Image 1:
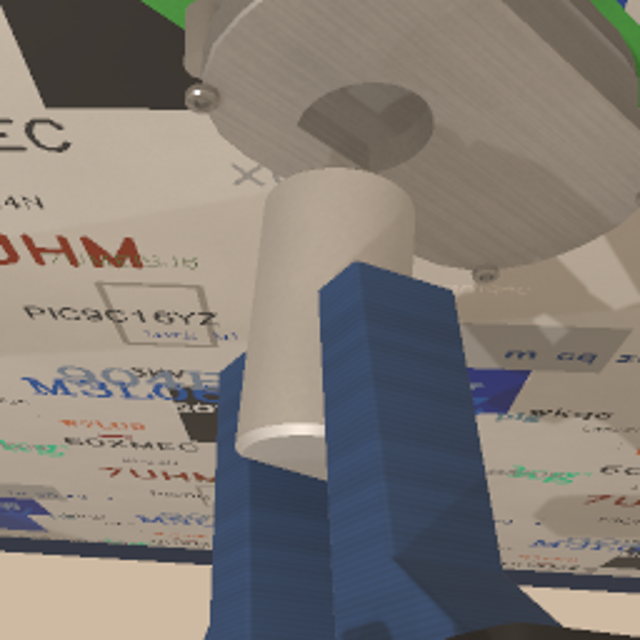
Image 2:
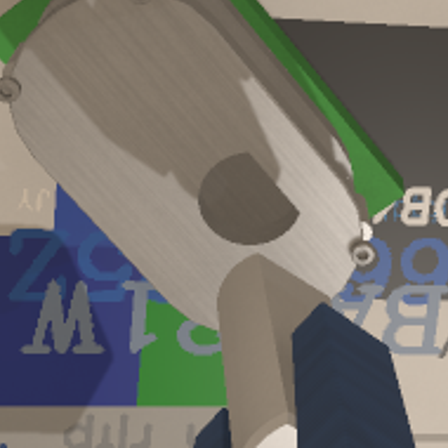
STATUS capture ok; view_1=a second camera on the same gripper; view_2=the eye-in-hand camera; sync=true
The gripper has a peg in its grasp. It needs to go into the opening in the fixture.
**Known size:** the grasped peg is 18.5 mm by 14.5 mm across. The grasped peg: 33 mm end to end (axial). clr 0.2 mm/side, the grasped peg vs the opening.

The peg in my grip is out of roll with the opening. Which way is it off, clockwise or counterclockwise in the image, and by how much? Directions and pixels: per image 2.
Counterclockwise, by 14°.
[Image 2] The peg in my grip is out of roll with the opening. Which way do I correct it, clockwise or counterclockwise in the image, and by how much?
Clockwise, by 14°.
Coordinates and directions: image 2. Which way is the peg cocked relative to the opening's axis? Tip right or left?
left
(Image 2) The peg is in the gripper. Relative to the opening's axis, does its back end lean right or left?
right
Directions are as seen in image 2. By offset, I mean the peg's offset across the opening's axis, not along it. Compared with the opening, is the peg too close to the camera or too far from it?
Too far
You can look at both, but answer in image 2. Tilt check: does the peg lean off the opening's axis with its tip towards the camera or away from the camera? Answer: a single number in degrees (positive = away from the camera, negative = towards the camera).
0
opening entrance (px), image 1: [364, 131]
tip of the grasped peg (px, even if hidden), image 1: [339, 207]
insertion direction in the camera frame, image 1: [0.00, -0.90, 0.45]
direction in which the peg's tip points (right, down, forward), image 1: [0.12, -0.90, 0.42]
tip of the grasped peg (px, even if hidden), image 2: [273, 295]
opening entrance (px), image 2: [250, 199]
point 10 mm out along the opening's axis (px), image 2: [250, 233]
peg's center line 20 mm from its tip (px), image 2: [292, 391]
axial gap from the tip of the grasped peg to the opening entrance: 16.9 mm
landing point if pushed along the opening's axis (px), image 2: [271, 231]
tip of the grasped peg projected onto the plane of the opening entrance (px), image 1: [332, 102]
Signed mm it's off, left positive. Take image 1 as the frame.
3.9 mm
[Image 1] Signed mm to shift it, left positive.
-3.9 mm
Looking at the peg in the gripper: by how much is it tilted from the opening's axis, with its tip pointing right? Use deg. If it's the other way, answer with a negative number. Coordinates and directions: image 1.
7
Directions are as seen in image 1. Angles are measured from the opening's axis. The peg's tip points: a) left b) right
b
